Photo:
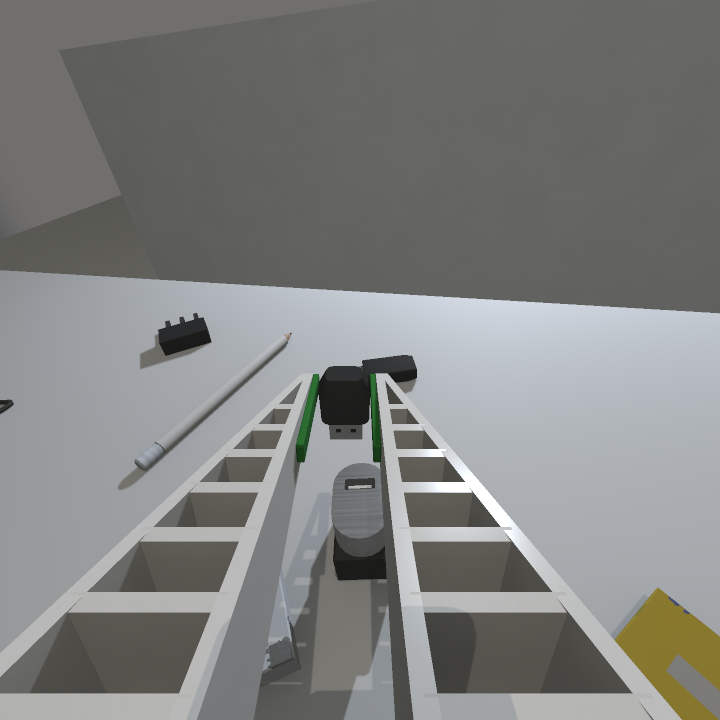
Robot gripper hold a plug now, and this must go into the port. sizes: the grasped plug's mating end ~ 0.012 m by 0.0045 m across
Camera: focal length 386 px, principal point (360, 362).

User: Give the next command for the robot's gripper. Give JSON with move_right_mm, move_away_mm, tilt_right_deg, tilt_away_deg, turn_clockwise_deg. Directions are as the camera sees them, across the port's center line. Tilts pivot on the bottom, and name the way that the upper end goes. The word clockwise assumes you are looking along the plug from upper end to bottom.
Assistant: {"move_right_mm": 2.4, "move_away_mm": -1.0, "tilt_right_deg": -4, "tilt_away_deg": 7, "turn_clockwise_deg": 0}
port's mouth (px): (359, 483)
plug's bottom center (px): (346, 434)
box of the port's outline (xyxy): [344, 477, 375, 489]
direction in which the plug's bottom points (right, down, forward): [0.00, 0.72, 0.69]
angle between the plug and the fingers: 71 deg
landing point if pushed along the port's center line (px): (353, 482)
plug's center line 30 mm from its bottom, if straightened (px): (336, 372)
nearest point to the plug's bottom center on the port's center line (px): (352, 435)
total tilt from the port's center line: 8 deg
